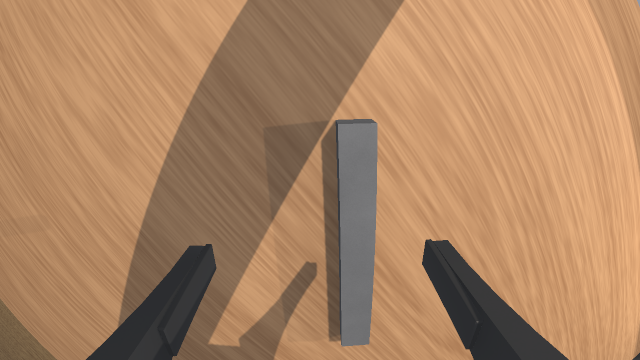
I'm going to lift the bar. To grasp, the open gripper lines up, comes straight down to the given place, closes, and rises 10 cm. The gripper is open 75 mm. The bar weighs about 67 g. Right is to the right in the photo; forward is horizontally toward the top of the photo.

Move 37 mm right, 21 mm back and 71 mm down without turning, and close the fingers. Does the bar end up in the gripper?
No

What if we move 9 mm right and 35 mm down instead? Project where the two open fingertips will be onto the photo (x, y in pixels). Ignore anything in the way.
(254, 216) and (417, 212)

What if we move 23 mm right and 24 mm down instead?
(282, 227) and (454, 221)

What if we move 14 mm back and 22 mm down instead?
(233, 257) and (403, 254)

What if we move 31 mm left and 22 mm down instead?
(164, 226) and (335, 226)

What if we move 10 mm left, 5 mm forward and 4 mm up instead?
(183, 247) and (402, 245)

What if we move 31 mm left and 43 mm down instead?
(181, 208) and (331, 207)

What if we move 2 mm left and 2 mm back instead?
(209, 261) and (416, 257)
